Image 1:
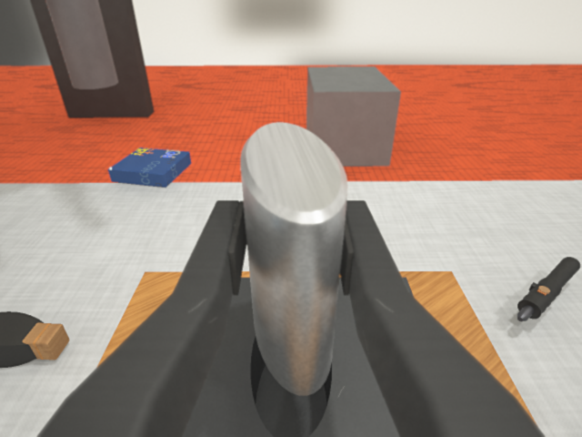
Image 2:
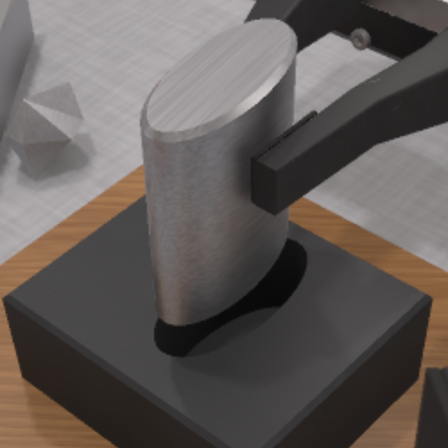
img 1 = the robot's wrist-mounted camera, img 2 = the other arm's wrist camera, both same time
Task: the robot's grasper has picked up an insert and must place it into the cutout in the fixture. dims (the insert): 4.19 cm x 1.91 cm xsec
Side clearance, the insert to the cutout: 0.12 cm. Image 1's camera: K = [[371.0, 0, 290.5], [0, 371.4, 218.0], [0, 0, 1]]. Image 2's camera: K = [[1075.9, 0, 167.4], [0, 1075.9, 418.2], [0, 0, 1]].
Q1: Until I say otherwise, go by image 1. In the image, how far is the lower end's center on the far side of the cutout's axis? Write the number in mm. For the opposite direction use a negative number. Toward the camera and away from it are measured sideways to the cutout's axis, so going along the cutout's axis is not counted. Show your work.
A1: Image 1: lower end at [291, 321], cutout at [291, 356]
Image 2: lower end at [223, 265], cutout at [232, 294]
Let g be the gap along the axis, d the offset away from image 1's camera, and s the offset to the right in image 1
s ≈ 0.0 mm
In image 1 it looks 8.3 mm out along the axis: 0.6 g + 0.8 d = 8.3
In image 2 it looks 6.1 mm out along the axis: 0.71 g - 0.52 d + 0.47 s = 6.1
Solving: g = 10.4 mm, d = 2.5 mm
Final answer: 2.5
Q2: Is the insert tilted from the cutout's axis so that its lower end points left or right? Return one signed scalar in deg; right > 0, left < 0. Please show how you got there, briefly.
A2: Lower end at [291, 321]
30 mm back along its center line: [290, 225]
If it were straight, that would be at [291, 224]
The difference has a component of 0.3 px left
At about 4.69 px/mm, that's 0.3 / 4.69 = 0.1 mm
Its upper end leans asin(0.1 / 30) = 0° that way
Final answer: 0
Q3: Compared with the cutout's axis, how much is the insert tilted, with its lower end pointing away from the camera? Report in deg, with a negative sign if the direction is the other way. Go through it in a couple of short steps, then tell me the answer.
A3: If it were straight, the insert would be seen about 42° from end-on
It's seen about 41° from end-on
Its upper end leans 42 - 41 = 1° closer to the camera, so its lower end points farther from the camera
Final answer: 1
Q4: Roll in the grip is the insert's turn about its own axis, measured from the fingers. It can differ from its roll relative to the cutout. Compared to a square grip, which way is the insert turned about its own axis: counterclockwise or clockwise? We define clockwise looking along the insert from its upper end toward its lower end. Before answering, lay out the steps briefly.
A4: Across its lower end, its midline runs from [259, 325] to [322, 317]
Square in the fingers, that would run from [259, 321] to [323, 321]
So it's rolled about 9° counterclockwise
Final answer: Counterclockwise
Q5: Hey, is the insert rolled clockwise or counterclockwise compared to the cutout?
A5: Counterclockwise
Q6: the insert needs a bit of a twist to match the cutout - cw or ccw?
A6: cw
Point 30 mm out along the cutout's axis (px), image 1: [291, 269]
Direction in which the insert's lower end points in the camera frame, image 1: [0.00, 0.83, 0.55]
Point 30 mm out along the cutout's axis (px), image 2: [230, 185]
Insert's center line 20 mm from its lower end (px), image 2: [222, 189]
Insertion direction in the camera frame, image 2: [0.06, 0.63, 0.78]
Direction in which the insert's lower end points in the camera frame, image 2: [0.05, 0.64, 0.77]
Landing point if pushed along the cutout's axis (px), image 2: [224, 301]
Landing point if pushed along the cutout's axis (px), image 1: [291, 348]
